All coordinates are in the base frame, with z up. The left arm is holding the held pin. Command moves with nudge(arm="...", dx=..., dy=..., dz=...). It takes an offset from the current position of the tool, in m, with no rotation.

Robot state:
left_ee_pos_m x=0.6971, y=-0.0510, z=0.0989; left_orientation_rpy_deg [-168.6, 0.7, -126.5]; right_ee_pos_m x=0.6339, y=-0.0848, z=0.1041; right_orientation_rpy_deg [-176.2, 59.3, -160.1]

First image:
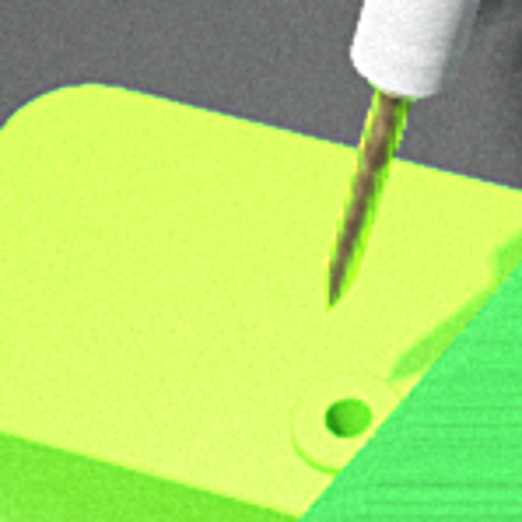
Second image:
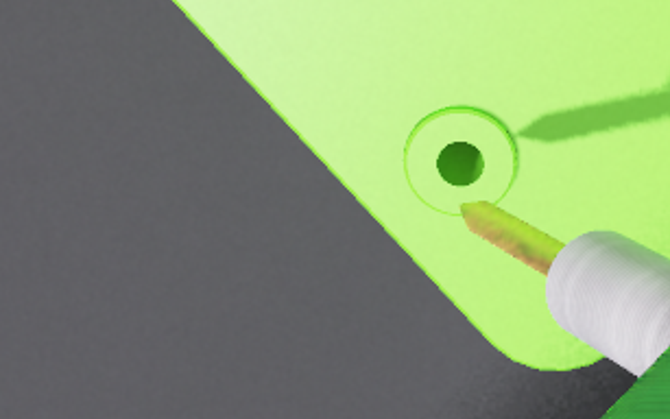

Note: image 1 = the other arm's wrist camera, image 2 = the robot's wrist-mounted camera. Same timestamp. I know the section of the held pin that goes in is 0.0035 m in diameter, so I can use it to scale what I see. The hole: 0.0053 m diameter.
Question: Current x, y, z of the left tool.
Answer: x=0.6971, y=-0.0510, z=0.0989

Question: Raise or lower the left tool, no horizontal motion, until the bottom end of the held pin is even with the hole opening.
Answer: nudge(arm="left", dx=0.0000, dy=0.0000, dz=-0.0190)
